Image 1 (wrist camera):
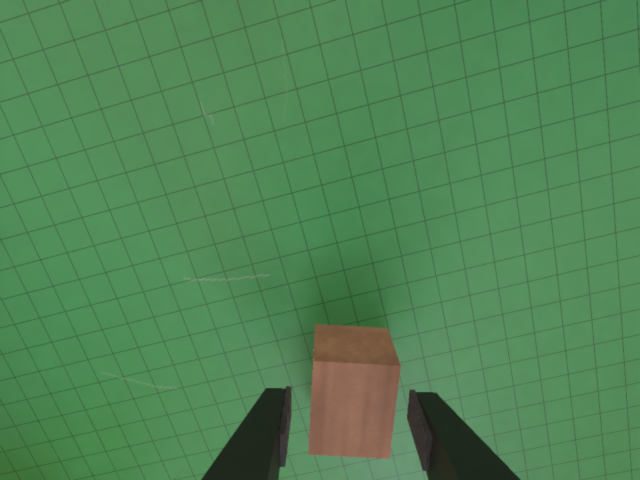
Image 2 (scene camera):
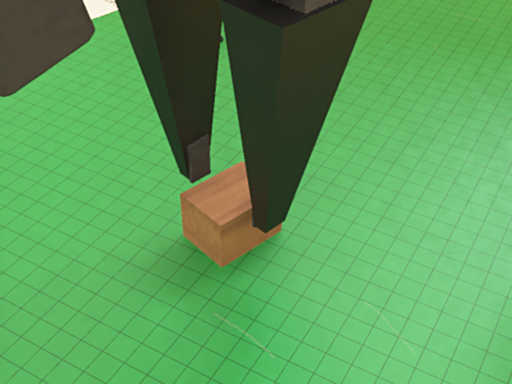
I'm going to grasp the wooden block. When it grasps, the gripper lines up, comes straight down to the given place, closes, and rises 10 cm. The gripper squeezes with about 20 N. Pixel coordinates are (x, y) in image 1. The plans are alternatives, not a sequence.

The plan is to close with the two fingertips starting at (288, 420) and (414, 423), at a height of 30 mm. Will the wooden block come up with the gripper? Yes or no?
No

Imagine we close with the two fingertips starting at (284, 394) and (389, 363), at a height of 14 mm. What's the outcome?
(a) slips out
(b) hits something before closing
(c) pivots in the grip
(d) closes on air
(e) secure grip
b

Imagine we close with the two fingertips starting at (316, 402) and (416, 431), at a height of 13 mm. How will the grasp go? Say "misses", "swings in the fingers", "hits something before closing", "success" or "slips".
hits something before closing

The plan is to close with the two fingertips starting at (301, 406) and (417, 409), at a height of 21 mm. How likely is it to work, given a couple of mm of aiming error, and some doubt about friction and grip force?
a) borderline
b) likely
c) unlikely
a
